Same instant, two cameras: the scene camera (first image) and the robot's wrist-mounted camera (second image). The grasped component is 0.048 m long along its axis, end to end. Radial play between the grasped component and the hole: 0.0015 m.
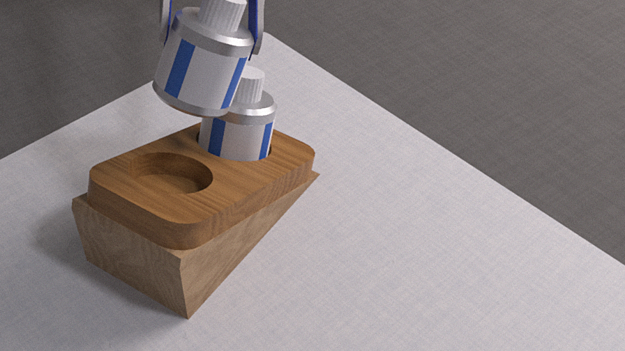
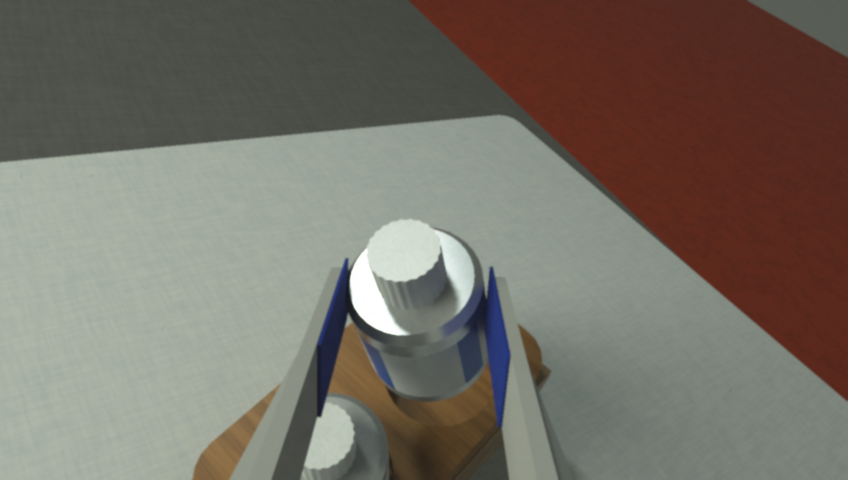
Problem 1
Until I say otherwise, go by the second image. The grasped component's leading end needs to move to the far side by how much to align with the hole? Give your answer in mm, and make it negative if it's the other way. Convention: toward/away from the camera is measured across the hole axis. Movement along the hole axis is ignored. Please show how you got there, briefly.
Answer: The second image: leading end at (431,347), hole at (440,371)
The first image: leading end at (189,100), hole at (170,172)
Let g be the gap along the axis, d the offset away from the second image's camera, and s the offset to the right in the second image
s ≈ -3.4 mm
In the second image it looks 6.1 mm out along the axis: 0.42 g + 0.91 d + 0.02 s = 6.1
In the first image it looks 30.9 mm out along the axis: 0.88 g - 0.48 d = 30.9
Solving: g = 31.0 mm, d = -7.5 mm
Answer: 7.5
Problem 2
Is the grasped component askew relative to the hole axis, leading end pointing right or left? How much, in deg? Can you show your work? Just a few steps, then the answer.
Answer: Leading end at (431,347)
30 mm back along its center line: (415,291)
If it were straight, that would be at (437,291)
The difference has a component of 21.9 px left
At about 4.14 px/mm, that's 21.9 / 4.14 = 5.3 mm
Its tail end leans asin(5.3 / 30) = 10° that way, so its leading end points right
Answer: right, 10 degrees
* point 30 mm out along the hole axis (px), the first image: (180,108)
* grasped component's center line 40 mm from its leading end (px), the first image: (220,13)
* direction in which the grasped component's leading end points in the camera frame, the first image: [-0.37, 0.84, 0.39]
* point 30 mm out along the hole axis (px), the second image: (446,326)
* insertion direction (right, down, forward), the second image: [-0.04, 0.59, 0.81]
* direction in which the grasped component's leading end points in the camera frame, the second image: [0.13, 0.59, 0.80]
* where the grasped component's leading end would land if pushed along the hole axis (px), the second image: (426,391)
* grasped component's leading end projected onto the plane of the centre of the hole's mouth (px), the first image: (179,165)
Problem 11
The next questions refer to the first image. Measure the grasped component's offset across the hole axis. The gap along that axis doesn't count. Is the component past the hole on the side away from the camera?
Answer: Yes
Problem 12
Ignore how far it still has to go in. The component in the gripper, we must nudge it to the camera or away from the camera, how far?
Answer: To the camera, 7.5 mm.
